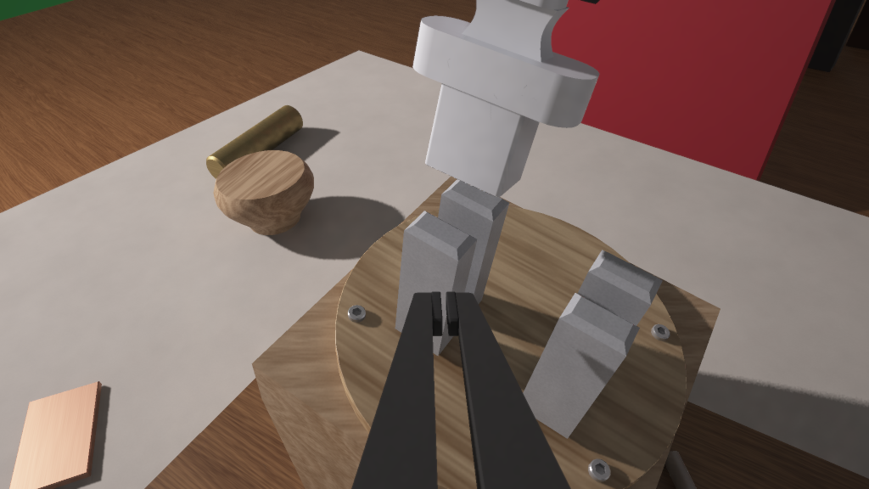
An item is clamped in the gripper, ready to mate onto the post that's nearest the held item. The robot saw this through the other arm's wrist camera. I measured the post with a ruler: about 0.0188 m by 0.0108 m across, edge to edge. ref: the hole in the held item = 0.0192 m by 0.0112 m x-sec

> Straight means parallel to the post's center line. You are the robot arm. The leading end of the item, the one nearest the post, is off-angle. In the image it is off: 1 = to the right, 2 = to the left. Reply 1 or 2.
2

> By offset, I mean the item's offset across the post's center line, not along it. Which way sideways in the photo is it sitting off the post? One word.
left

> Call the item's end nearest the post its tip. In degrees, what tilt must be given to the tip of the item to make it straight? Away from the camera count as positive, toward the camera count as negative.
+13°

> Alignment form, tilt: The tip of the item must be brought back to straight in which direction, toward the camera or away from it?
The tip must be brought back 13° away from the camera.

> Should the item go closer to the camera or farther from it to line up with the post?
Farther

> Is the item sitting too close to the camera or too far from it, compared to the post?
Too close

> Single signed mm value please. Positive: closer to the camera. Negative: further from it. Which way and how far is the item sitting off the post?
4.9
